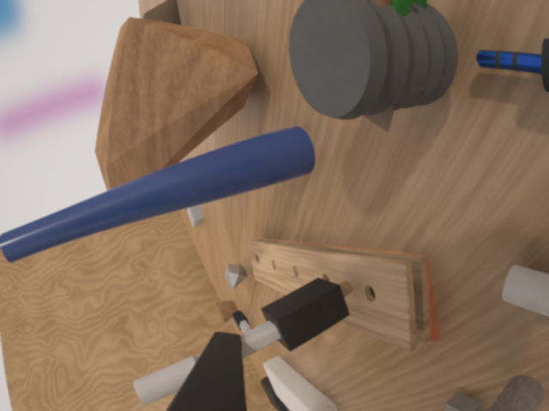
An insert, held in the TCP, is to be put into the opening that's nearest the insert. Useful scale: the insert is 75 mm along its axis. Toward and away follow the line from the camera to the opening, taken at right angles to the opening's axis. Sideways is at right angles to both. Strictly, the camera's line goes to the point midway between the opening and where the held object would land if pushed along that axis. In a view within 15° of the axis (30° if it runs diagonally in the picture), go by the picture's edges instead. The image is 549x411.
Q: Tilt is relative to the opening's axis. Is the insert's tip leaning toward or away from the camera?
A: It's leaning toward the camera.
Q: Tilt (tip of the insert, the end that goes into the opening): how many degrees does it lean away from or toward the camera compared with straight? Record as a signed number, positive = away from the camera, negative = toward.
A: -6°
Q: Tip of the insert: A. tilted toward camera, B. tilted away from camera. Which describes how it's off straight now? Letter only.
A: A
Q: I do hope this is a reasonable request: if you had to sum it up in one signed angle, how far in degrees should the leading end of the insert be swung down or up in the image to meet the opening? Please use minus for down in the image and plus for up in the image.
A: -11°
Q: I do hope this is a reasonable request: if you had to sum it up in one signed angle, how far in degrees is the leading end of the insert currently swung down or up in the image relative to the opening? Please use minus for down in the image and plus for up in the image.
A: +11°
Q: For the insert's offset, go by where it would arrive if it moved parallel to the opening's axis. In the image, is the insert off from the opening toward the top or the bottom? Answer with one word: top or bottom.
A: top
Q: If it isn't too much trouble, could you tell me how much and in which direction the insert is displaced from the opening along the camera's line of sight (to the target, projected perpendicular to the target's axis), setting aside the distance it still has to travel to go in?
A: 6.4 mm away from the camera
